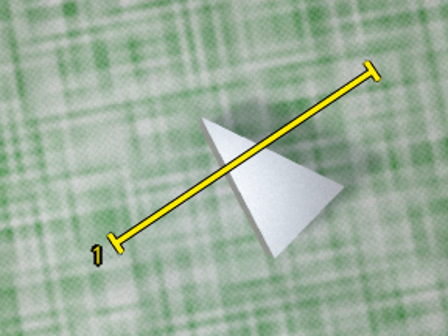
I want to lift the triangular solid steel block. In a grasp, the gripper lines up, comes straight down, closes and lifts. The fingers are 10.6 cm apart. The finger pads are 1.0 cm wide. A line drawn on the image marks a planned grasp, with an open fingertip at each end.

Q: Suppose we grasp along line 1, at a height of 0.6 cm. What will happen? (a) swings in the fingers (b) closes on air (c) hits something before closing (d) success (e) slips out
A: d
